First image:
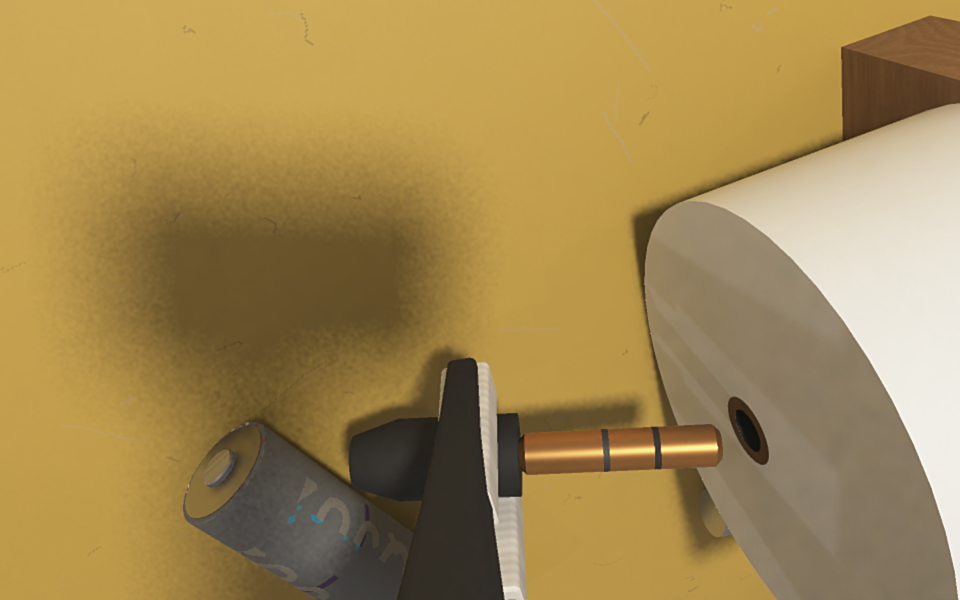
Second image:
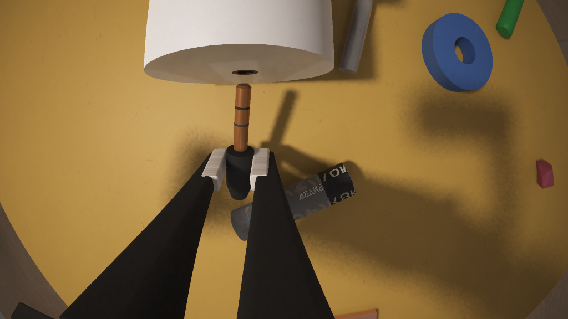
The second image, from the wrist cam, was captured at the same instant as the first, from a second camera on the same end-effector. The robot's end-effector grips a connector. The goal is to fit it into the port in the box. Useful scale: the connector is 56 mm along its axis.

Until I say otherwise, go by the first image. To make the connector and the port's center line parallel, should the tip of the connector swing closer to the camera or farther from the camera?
Farther

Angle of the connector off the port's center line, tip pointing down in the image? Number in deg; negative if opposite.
20

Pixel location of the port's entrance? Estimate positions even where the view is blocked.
(747, 430)

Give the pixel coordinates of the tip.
(719, 444)

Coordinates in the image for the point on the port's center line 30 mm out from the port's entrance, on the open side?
(566, 506)

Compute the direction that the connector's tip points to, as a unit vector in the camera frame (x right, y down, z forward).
[0.99, -0.06, -0.09]

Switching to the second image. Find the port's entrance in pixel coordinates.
(245, 72)

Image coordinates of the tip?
(243, 84)

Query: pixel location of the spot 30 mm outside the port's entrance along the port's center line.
(246, 144)

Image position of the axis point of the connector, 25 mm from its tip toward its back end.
(240, 140)

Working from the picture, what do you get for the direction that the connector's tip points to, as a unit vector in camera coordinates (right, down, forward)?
[0.11, -0.87, -0.48]

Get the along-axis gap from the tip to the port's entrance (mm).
5

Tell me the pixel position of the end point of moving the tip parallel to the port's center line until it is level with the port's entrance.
(243, 72)

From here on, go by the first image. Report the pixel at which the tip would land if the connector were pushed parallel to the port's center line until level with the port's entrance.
(750, 431)

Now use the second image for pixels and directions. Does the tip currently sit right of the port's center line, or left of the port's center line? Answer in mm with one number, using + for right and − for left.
-1
